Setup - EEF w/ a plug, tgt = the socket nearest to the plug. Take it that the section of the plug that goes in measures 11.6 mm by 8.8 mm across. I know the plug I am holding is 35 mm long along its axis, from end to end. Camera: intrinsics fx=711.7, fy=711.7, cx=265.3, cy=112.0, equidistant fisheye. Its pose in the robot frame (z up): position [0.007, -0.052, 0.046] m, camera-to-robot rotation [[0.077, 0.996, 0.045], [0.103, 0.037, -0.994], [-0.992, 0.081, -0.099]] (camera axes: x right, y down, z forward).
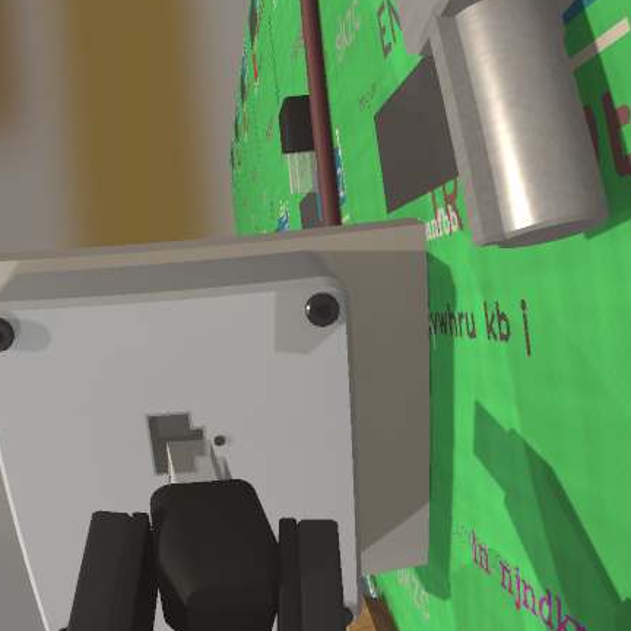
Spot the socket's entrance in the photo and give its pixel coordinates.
x=171, y=444
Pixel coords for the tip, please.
x=189, y=471
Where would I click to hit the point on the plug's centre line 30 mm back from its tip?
x=222, y=589
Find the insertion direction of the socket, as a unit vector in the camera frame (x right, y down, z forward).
[-0.10, -0.04, 0.99]
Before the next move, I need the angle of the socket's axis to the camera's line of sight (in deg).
29°
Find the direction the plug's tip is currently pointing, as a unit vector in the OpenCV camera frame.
[-0.23, -0.03, 0.97]
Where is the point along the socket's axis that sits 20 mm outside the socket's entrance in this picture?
x=169, y=503
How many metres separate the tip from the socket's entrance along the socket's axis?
0.018 m
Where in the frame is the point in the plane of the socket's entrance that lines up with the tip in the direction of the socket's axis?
x=188, y=420
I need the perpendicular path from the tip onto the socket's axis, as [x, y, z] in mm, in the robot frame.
[4.7, 0.0, 3.6]
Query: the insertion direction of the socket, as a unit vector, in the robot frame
[0.00, -1.00, 0.00]
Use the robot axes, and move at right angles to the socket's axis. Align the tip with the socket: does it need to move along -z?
no
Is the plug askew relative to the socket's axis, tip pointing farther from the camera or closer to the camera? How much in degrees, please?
farther, 1°
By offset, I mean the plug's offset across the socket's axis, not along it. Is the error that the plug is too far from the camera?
No
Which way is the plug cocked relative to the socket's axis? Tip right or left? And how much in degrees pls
left, 7°
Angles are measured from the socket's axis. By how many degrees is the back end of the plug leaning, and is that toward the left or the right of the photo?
7°, toward the right.
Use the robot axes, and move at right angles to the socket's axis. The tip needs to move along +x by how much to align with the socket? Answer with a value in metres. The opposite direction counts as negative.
0.005
